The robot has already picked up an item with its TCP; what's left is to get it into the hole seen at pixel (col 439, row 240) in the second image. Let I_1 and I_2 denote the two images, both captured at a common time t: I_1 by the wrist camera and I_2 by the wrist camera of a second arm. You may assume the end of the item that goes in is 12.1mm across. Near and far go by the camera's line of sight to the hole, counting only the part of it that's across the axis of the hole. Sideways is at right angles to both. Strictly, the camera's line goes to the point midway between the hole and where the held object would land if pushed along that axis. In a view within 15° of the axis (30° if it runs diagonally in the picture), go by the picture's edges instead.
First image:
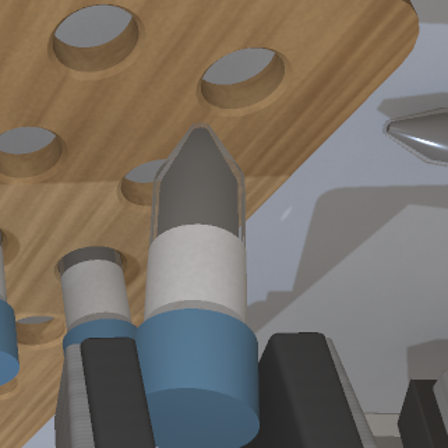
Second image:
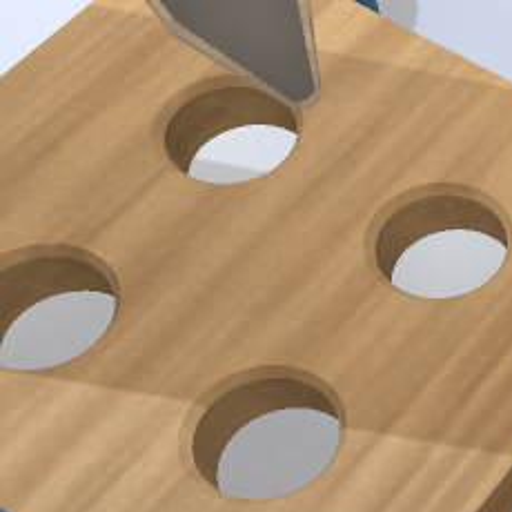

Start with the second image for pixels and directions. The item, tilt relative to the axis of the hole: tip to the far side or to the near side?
near side
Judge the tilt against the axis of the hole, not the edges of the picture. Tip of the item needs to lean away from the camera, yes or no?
Yes
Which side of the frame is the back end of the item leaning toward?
Left
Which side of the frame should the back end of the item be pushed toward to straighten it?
Right
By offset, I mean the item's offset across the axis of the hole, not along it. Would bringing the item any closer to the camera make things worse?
No
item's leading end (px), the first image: (200, 130)
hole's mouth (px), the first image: (243, 83)
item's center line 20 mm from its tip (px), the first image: (197, 233)
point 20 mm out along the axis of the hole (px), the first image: (273, 181)
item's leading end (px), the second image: (305, 98)
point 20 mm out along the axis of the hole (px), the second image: (381, 93)
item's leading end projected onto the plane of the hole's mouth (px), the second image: (350, 193)
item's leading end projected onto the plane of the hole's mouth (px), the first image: (184, 67)
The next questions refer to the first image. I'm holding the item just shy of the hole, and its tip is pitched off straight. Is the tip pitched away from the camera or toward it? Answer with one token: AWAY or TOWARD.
AWAY
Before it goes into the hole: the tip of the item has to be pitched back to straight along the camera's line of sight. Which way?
Toward the lens
